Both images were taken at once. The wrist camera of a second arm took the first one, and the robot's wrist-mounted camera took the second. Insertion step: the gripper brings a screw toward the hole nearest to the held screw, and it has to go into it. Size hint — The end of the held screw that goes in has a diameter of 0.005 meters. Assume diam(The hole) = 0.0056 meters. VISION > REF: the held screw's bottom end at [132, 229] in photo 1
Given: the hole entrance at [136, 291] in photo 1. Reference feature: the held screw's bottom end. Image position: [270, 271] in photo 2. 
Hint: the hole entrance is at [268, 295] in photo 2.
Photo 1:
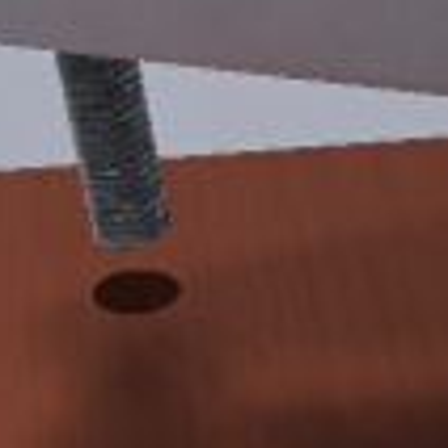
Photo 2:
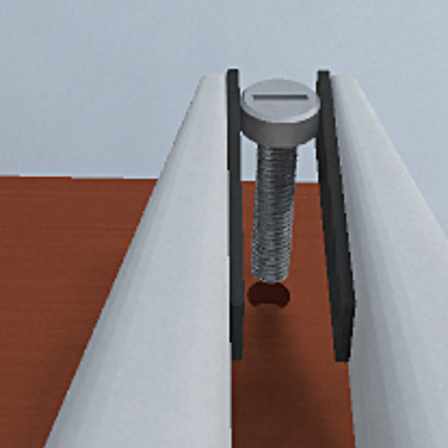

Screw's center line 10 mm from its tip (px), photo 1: [102, 86]
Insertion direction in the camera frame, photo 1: [0.00, 0.80, 0.59]
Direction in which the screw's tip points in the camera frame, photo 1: [0.11, 0.80, 0.59]
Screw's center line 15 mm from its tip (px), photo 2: [275, 176]
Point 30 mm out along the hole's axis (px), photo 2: [277, 116]
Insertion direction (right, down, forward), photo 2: [0.00, 0.80, 0.60]
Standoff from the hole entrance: 4 mm
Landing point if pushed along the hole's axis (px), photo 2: [268, 295]
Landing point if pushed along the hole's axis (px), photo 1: [137, 291]
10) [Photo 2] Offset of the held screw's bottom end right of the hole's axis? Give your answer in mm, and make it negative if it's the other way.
0
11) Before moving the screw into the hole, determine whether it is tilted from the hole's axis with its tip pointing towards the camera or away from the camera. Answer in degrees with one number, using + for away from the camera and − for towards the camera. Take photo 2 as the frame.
-6.0
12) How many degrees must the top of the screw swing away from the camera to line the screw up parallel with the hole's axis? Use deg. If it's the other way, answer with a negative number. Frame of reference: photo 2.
-6.0
